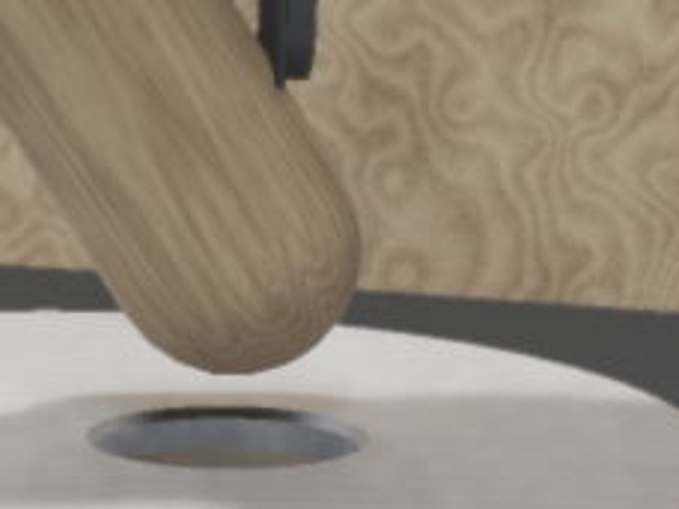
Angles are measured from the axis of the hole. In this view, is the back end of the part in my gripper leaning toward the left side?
Yes
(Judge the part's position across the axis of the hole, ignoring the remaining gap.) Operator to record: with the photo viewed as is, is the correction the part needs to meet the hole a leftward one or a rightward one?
Leftward
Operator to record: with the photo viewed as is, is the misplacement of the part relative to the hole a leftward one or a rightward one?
Rightward
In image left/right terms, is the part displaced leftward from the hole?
No
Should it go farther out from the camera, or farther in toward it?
Farther in toward the camera, 11.1 mm.
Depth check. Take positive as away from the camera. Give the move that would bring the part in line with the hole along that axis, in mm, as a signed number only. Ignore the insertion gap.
-11.1
